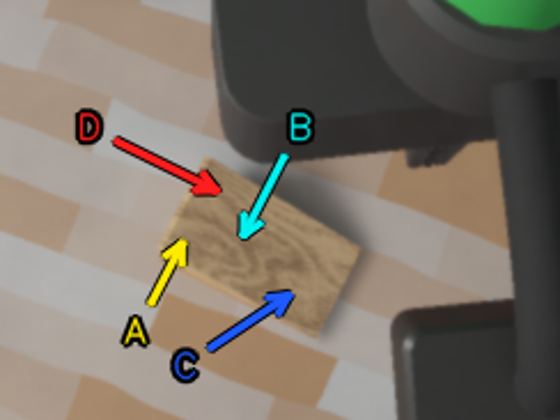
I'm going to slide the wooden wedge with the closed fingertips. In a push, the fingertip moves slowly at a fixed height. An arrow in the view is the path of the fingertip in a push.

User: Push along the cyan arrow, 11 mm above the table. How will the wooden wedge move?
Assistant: It slides along with almost no turn.
